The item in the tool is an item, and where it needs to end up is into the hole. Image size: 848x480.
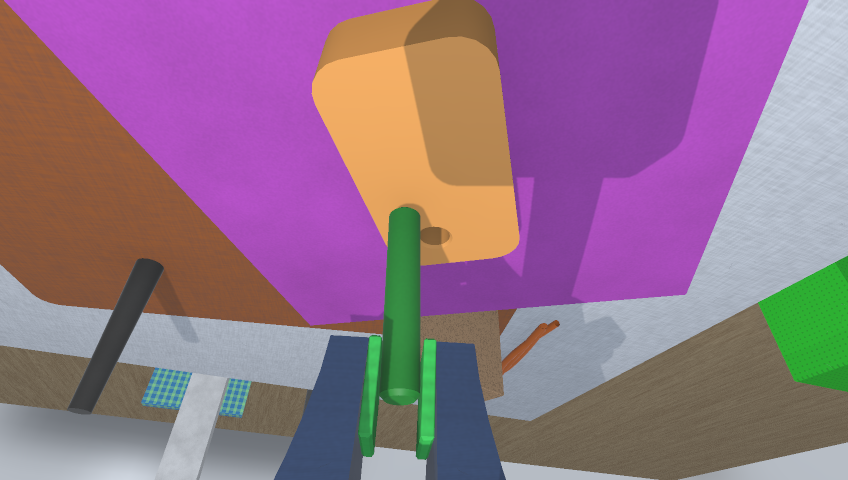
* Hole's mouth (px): (434, 238)
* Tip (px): (404, 214)
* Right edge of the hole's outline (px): (449, 238)
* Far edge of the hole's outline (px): (433, 247)
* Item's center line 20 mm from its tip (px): (402, 286)
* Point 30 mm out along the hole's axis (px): (431, 343)
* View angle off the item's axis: 49.8°
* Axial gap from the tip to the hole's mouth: 0.0036 m
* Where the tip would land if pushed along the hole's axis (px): (405, 203)
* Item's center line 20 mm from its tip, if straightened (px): (399, 286)
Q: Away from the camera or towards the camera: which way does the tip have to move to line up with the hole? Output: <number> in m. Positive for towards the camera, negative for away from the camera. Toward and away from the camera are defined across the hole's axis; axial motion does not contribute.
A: -0.0132
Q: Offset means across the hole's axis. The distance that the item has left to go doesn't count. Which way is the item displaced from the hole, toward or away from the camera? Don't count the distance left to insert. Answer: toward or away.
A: toward
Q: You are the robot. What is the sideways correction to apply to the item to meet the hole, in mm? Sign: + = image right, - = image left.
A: +7.7 mm
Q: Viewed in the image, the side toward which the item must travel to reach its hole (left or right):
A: Right
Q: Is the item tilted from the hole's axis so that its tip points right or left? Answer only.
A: Left
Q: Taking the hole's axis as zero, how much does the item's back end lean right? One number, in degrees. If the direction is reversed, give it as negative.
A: +2.3
